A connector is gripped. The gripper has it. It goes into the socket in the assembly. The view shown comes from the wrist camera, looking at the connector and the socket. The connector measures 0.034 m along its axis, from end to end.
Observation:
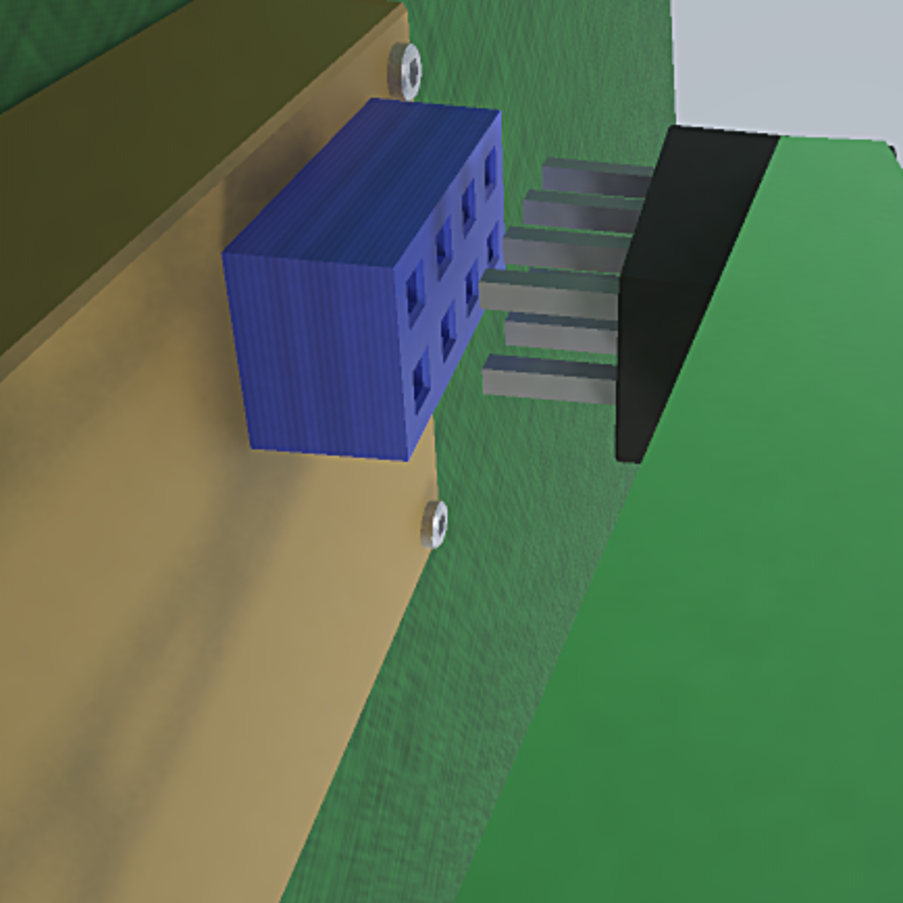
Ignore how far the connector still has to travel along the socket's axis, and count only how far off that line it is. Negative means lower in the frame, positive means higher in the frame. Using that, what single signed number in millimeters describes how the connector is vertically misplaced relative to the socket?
+0.8 mm
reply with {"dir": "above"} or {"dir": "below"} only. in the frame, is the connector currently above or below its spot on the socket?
{"dir": "above"}
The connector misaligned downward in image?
No
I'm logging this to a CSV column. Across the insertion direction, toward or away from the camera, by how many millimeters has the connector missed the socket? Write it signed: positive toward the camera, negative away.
-2.1
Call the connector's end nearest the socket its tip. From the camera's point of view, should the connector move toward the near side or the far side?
Toward the near side.
